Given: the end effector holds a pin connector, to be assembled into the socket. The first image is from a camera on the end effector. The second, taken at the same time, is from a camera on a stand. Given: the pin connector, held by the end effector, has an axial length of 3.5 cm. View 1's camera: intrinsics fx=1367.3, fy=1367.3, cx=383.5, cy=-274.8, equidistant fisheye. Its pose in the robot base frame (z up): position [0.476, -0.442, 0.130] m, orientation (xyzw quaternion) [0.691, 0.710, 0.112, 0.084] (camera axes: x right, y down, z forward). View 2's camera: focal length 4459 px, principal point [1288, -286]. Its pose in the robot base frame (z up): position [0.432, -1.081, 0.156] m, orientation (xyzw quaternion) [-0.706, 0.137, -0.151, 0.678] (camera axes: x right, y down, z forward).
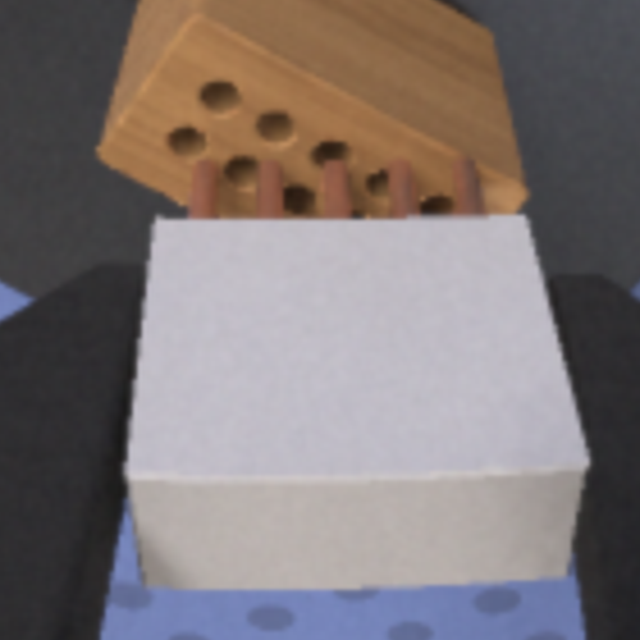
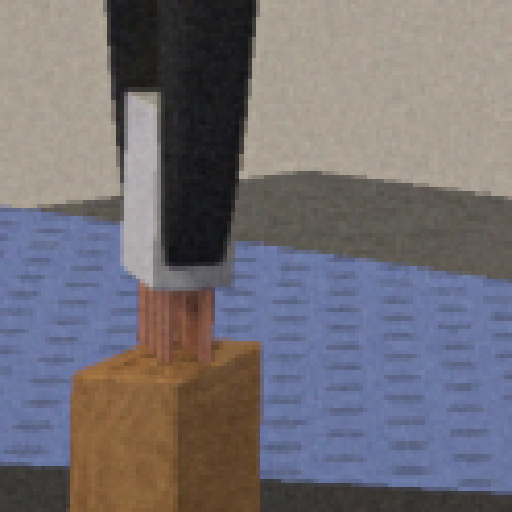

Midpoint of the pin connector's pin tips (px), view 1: [334, 194]
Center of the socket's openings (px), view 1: [314, 180]
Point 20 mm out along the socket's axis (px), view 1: [311, 346]
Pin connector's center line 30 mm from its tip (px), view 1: [353, 473]
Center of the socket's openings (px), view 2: [169, 357]
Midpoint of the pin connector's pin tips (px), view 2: [174, 351]
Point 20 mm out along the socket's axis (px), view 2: [171, 215]
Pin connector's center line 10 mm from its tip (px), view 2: [176, 280]
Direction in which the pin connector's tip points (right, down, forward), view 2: [-0.03, 1.00, 0.00]
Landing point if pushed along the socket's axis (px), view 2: [174, 355]
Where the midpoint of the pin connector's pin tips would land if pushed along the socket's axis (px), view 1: [334, 190]
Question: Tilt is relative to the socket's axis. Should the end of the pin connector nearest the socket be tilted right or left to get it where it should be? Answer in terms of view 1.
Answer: right
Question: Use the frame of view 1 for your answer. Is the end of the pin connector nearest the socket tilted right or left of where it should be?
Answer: left
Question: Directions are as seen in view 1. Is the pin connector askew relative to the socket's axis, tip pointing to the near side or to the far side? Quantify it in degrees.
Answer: Near side, 1 deg
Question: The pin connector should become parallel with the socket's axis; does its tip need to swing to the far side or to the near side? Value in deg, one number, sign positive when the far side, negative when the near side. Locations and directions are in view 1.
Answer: 1
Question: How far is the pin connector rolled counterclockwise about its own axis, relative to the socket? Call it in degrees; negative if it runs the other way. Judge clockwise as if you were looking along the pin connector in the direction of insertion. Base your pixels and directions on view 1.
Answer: 32
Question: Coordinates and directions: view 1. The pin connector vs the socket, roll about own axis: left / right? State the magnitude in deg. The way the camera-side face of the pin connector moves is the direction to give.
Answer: Left, 32 deg
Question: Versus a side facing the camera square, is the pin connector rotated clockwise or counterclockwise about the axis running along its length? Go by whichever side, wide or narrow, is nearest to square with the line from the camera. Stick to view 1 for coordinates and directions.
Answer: Clockwise
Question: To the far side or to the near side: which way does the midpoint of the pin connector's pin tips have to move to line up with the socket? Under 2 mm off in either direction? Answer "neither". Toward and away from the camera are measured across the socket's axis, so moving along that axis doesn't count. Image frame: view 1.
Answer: neither
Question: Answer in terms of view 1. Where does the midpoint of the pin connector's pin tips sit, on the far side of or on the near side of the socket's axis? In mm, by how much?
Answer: Far side, 1 mm
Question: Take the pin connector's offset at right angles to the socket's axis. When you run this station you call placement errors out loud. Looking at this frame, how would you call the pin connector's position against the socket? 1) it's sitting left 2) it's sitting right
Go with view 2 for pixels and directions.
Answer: 2
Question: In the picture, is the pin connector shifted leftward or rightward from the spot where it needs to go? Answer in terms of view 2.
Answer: It's shifted rightward.
